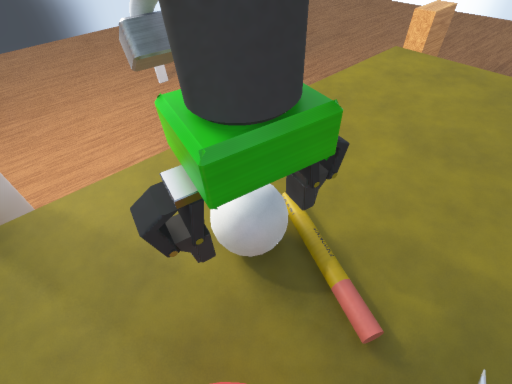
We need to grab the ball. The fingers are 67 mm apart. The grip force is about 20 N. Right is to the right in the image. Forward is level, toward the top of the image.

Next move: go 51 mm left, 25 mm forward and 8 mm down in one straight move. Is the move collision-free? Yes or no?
No
